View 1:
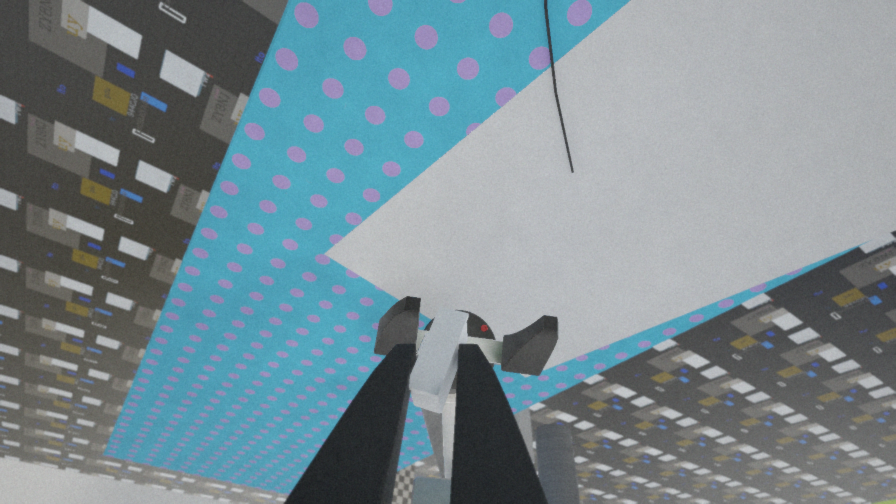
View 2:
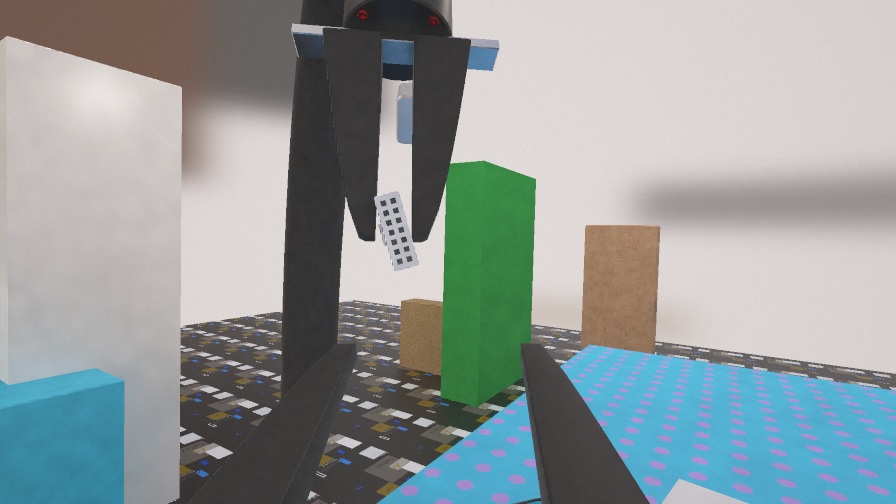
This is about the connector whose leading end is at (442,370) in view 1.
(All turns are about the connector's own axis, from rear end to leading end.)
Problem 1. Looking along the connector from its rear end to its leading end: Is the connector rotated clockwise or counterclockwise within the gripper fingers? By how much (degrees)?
clockwise, 17°
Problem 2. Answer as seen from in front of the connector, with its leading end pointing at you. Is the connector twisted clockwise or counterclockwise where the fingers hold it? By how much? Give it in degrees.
counterclockwise, 17°
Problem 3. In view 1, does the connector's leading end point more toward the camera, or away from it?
away
